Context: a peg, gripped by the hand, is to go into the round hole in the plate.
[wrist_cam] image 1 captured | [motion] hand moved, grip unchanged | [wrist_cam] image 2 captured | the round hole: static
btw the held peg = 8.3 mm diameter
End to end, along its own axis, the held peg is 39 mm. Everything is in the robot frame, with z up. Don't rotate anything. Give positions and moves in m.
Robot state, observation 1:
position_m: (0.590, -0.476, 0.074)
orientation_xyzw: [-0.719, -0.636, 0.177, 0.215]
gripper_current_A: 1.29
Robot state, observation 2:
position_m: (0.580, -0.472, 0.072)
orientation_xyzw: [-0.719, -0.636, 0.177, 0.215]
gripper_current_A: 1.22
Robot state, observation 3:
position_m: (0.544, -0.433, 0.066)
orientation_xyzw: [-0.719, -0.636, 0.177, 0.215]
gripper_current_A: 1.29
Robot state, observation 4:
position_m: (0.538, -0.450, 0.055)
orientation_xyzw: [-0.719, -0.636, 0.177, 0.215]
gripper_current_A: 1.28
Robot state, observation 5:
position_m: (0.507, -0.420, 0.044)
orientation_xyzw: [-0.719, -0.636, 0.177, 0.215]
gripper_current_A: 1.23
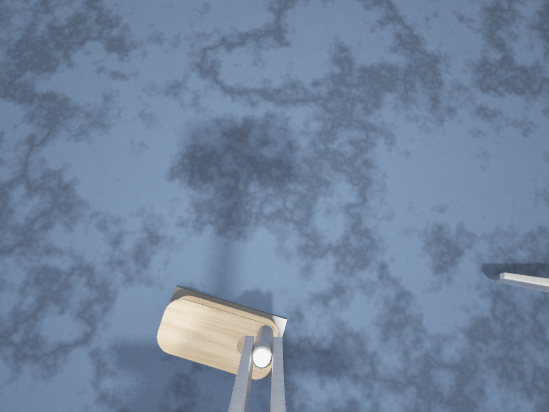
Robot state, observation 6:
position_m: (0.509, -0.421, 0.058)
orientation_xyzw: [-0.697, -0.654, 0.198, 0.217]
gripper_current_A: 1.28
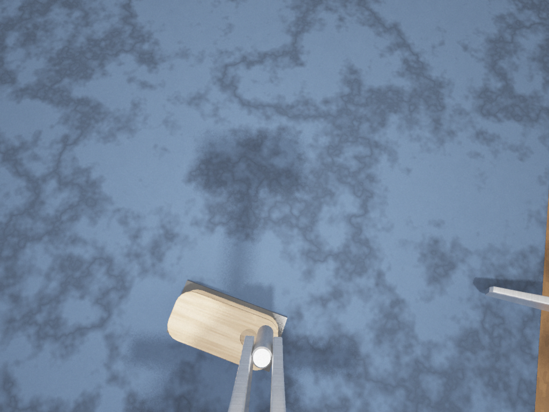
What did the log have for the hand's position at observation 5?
(0.507, -0.420, 0.044)
